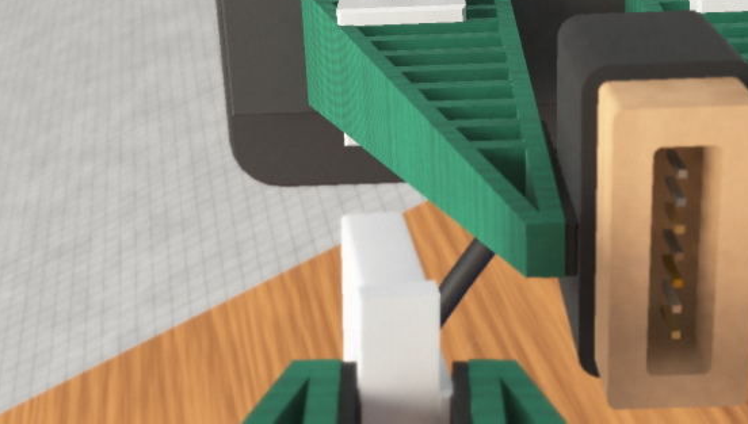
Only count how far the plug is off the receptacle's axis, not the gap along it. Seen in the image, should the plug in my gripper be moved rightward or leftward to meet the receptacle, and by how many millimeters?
Rightward, 26 mm
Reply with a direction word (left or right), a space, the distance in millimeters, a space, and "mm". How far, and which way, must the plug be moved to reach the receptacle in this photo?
right 26 mm
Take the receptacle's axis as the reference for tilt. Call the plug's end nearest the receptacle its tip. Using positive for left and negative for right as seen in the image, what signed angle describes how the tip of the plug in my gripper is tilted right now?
9°
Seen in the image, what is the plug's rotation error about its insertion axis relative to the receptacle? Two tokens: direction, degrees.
clockwise 2
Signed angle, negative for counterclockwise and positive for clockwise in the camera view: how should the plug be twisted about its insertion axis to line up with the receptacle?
-2°
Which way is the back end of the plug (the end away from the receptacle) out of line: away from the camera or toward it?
Away from the camera
